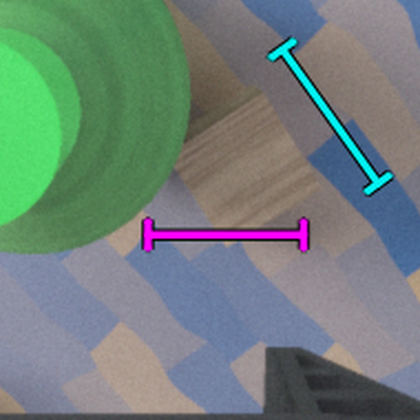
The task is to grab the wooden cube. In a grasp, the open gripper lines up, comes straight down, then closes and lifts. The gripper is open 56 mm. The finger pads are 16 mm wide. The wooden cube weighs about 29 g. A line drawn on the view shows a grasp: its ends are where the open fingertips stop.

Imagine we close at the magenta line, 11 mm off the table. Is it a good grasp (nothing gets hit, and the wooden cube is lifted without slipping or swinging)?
No.
